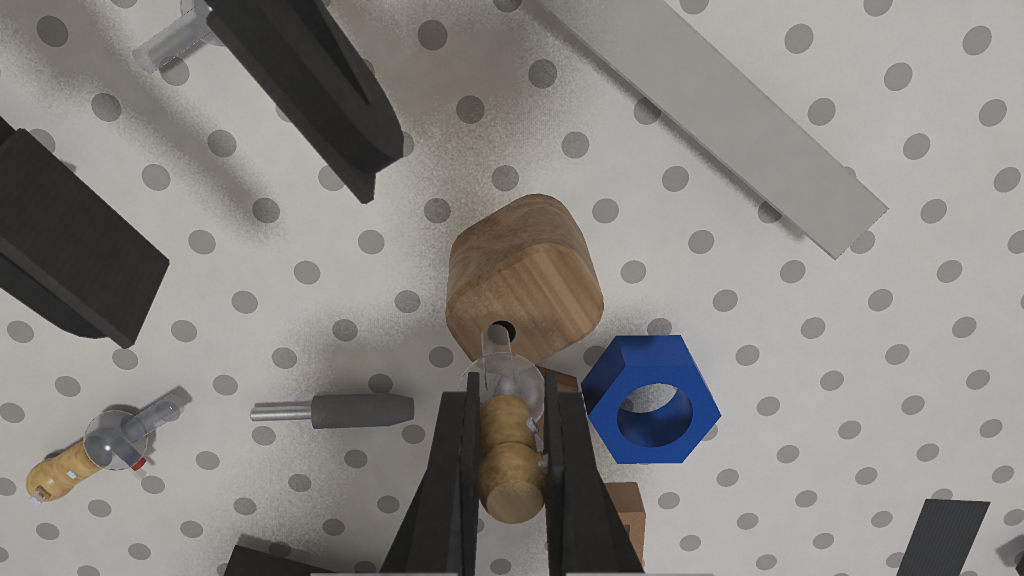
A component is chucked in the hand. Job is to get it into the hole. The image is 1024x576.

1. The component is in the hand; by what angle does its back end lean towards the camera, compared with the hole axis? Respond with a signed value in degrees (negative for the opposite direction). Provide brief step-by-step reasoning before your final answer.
Tip at (494, 335)
50 mm back along its center line: (513, 495)
If it were straight, that would be at (500, 486)
The difference has a component of 9.6 px further from the camera
At about 4.93 px/mm, that's 9.6 / 4.93 = 1.9 mm
Its back end leans asin(1.9 / 50) = 2° that way, so its tip points nearer to the camera
=> -2
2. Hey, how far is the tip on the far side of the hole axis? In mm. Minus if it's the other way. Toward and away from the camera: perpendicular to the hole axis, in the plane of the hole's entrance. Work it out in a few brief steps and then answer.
Tip at (494, 335), hole at (501, 333)
Gap along the axis ≈ 10.8 mm
Pushed straight in, it lands at (493, 312)
Its miss has a component of 20.6 px nearer to the camera
Scale that way ≈ 3.84 px/mm
Offset = 20.6 / 3.84 = 5.4 mm
=> -5.4
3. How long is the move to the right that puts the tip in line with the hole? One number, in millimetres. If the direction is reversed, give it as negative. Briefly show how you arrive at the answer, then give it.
Tip at (494, 335), hole at (501, 333)
Gap along the axis ≈ 10.8 mm
Pushed straight in, it lands at (493, 312)
Its miss has a component of 6.7 px to the left
Scale that way ≈ 4.35 px/mm
Offset = 6.7 / 4.35 = 1.5 mm
=> 1.5
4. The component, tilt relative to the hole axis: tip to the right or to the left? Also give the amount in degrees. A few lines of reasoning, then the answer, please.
Tip at (494, 335)
50 mm back along its center line: (513, 495)
If it were straight, that would be at (500, 486)
The difference has a component of 13.2 px to the right
At about 6.22 px/mm, that's 13.2 / 6.22 = 2.1 mm
Its back end leans asin(2.1 / 50) = 2° that way, so its tip points to the left
=> 2° left
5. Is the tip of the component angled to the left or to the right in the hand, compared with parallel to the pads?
Left
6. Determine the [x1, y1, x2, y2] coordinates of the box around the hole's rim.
[488, 321, 514, 344]
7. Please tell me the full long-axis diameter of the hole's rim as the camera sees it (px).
27
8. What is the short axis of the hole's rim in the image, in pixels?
24
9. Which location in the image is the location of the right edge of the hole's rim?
(515, 332)
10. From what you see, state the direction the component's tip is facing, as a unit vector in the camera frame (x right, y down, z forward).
[-0.08, -0.46, 0.88]
